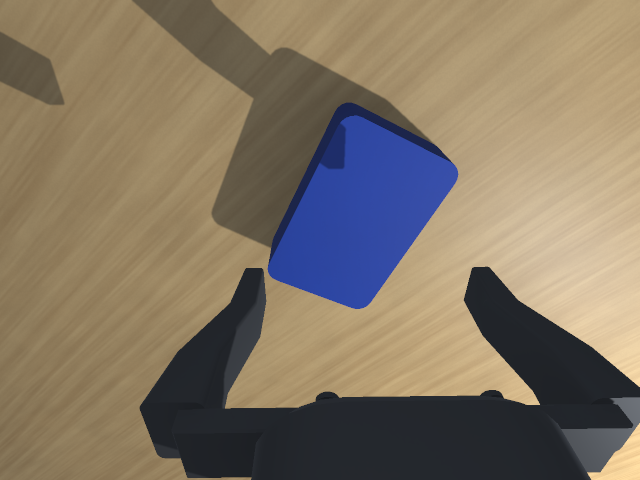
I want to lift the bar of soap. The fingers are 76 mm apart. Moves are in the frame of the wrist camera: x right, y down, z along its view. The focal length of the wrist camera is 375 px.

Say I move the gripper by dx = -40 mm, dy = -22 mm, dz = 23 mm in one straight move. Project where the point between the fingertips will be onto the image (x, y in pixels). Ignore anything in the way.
[268, 229]

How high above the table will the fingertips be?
42 mm

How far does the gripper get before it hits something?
All the way

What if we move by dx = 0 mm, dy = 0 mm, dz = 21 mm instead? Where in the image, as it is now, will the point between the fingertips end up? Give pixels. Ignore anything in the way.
[360, 279]

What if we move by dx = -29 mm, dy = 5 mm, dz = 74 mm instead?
[299, 278]

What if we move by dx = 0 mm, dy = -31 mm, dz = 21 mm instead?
[360, 208]

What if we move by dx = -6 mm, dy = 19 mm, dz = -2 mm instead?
[351, 337]
